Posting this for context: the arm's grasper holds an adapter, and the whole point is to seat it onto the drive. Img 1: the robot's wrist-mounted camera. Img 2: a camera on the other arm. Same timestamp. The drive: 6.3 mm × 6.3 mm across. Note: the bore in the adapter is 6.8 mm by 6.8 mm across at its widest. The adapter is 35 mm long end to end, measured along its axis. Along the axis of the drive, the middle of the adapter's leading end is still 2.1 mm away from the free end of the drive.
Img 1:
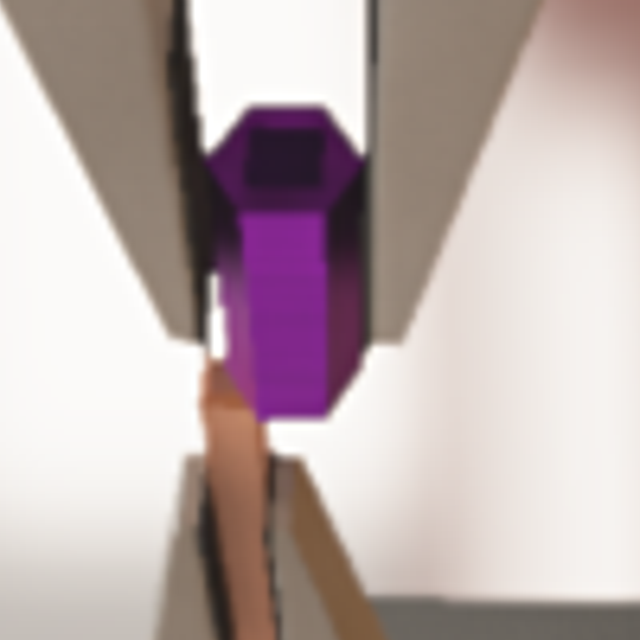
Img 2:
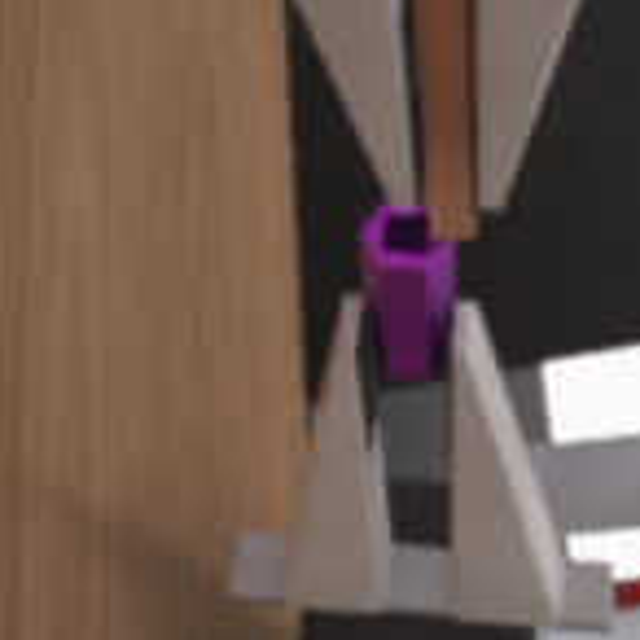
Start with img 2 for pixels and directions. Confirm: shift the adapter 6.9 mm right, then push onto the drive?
No. Roll the adapter 2° clockwise, as seen from its tail end. Then make that move, and slide it straight on.
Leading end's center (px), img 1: (294, 371)
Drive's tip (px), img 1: (228, 375)
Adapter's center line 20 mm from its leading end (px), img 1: (289, 257)
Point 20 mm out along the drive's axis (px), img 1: (212, 258)
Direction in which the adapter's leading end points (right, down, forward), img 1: [0.04, 0.54, 0.84]
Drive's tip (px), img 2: (452, 223)
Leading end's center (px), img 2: (406, 233)
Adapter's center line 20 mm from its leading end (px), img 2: (409, 302)
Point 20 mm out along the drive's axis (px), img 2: (455, 290)
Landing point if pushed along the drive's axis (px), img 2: (405, 226)
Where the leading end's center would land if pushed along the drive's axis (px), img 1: (295, 382)
